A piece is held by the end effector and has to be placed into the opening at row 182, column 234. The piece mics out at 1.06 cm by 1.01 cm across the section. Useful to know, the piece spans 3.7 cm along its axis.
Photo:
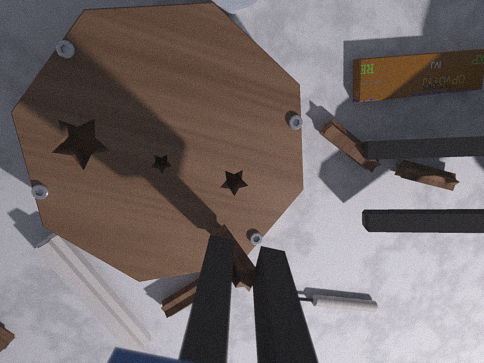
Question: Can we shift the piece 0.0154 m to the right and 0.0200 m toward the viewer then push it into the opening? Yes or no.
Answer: No. Swing the piece's tail end 9 degrees to the left and 8 degrees toward the viewer, pivoting on its tip. Roll it 4 degrees clockwise, as seen from its tail end. Then make that move, and slide it straight in.
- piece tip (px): [218, 234]
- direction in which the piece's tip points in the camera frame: [-0.36, -0.33, 0.87]
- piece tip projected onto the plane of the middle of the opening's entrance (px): [217, 231]
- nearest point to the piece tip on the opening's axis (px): [235, 184]
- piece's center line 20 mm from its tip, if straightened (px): [223, 254]
